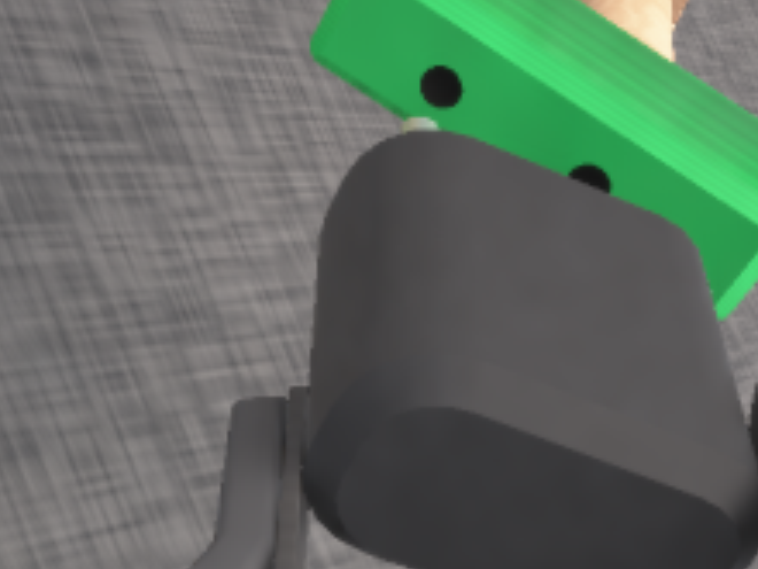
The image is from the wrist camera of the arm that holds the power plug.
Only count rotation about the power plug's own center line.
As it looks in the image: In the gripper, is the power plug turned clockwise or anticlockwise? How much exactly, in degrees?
Clockwise, 26°
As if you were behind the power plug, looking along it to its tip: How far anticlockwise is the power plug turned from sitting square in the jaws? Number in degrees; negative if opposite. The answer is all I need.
-26
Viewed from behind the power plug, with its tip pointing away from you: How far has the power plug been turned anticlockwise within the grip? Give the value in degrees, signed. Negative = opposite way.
-26
